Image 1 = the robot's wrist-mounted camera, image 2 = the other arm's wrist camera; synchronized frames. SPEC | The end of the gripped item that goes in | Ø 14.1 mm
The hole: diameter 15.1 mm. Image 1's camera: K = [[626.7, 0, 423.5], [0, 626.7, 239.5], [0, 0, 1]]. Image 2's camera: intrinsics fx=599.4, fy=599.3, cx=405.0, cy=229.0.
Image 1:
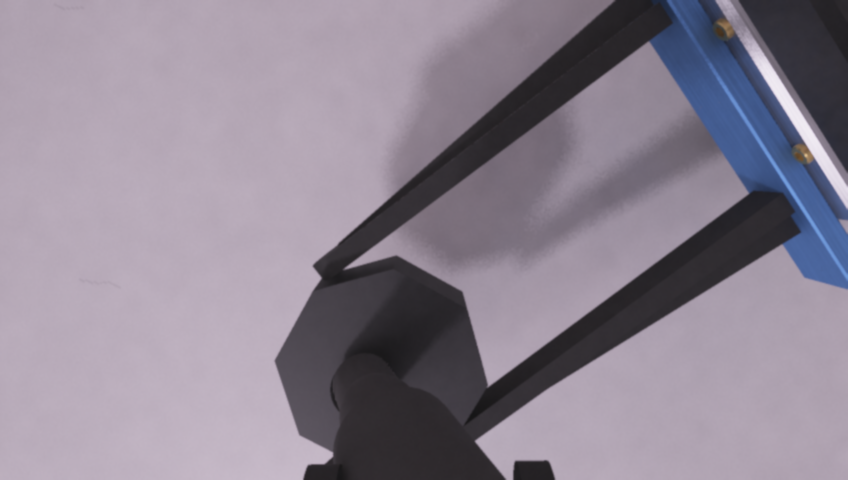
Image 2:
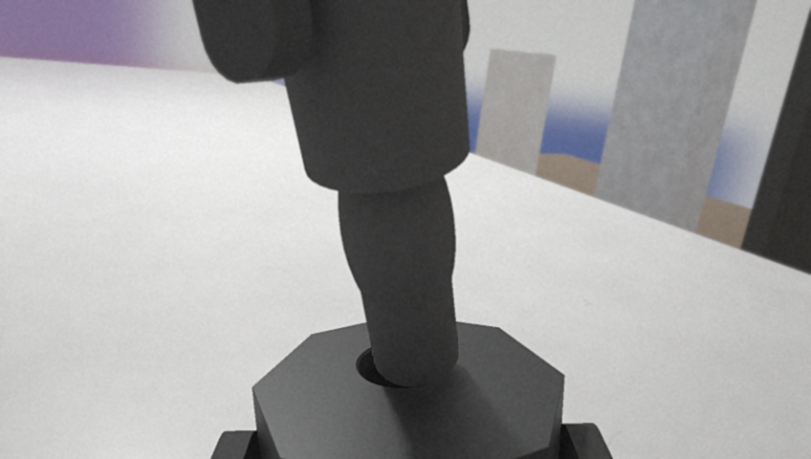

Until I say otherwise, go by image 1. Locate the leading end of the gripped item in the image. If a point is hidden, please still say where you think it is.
[363, 382]
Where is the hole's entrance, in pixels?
[364, 390]
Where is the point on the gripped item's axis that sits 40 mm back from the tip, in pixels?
[401, 457]
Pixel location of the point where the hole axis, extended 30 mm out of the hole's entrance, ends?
[349, 455]
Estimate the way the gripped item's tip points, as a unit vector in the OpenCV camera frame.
[-0.26, -0.10, 0.96]
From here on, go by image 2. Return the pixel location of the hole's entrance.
[403, 362]
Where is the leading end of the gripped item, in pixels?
[416, 356]
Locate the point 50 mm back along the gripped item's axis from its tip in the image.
[371, 51]
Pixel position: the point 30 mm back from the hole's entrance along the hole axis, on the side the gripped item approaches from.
[398, 187]
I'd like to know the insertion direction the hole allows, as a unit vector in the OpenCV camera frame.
[0.02, 0.96, 0.29]
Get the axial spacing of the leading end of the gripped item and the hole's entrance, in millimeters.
1.9 mm
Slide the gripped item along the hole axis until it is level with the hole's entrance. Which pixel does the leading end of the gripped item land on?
[416, 366]
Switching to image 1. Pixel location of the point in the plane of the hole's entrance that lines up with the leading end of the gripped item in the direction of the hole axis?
[363, 379]
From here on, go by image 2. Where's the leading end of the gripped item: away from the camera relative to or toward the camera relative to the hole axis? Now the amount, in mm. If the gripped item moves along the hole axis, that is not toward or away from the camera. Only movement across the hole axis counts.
toward, 1.5 mm
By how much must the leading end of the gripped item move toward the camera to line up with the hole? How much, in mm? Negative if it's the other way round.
-1.5
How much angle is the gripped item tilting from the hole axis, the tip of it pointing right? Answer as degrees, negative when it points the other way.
+6
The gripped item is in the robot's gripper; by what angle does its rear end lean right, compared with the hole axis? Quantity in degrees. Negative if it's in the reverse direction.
-6
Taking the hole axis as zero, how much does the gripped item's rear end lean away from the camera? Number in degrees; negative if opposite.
-14
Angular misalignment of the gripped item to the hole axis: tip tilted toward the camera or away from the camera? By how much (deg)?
away, 14°
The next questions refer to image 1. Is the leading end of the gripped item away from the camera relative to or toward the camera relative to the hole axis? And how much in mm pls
toward, 2.7 mm
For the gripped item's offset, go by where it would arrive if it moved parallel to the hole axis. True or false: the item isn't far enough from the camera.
True
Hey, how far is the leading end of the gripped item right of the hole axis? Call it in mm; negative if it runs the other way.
-0.7
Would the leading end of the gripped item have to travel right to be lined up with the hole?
yes
